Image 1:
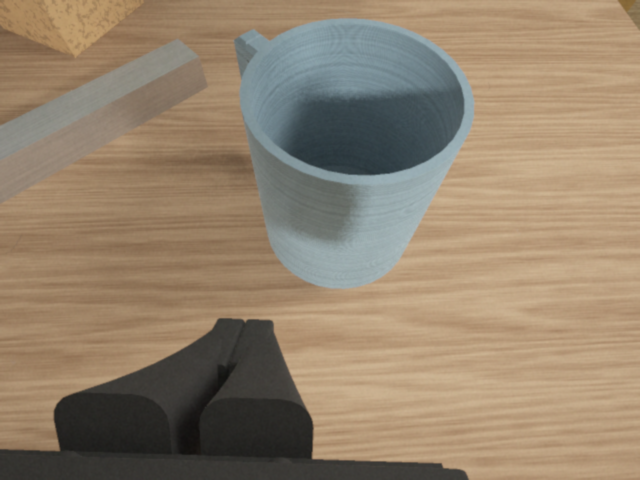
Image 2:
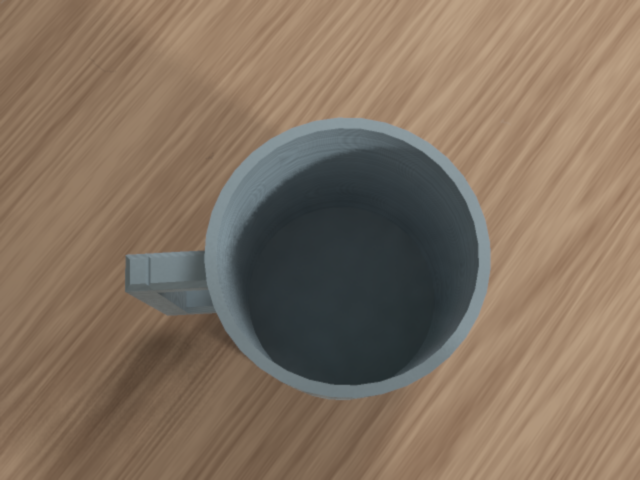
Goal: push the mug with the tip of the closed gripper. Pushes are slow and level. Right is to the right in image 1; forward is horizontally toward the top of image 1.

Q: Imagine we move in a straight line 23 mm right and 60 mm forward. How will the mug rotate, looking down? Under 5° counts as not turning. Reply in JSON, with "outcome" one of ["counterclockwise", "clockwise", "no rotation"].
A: {"outcome": "no rotation"}

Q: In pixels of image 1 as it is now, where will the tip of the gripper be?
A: [316, 184]
